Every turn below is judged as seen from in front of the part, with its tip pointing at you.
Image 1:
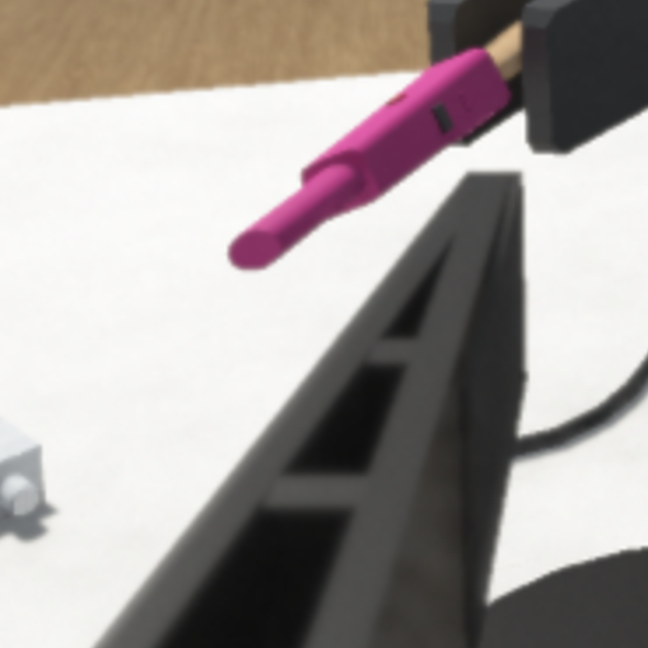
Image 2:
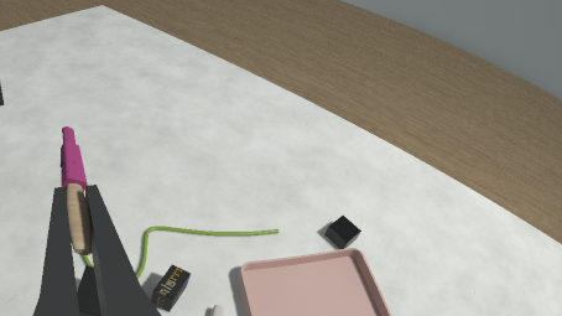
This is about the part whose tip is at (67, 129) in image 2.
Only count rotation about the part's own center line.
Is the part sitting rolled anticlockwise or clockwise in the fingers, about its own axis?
Anticlockwise
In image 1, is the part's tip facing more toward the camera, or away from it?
Toward
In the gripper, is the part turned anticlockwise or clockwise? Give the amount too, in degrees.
Anticlockwise, 23.6°
